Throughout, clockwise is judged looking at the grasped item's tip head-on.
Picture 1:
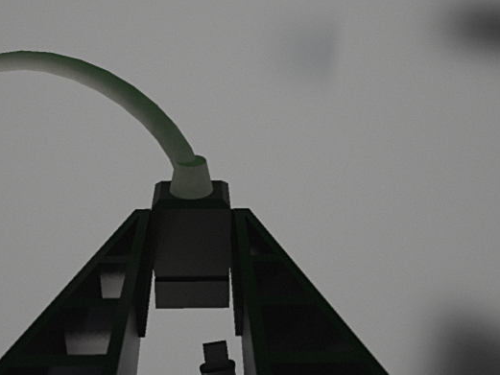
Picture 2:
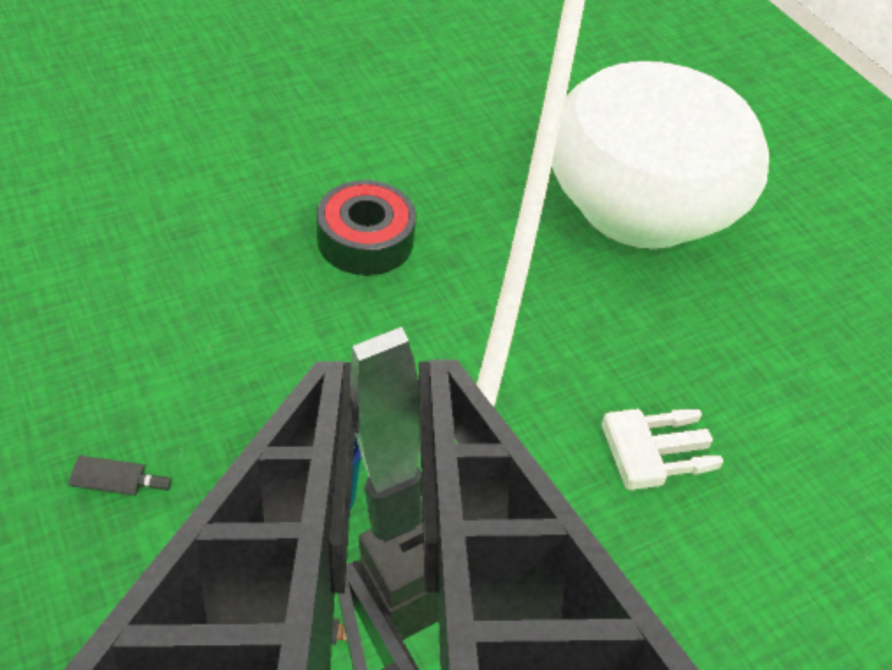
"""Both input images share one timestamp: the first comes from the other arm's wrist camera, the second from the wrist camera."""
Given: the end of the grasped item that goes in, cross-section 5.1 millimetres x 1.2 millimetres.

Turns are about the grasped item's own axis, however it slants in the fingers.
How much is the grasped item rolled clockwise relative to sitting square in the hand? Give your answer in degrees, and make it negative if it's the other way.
23
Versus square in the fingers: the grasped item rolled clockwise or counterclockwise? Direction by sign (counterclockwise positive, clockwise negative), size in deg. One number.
-23
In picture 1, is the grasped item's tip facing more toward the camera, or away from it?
Toward
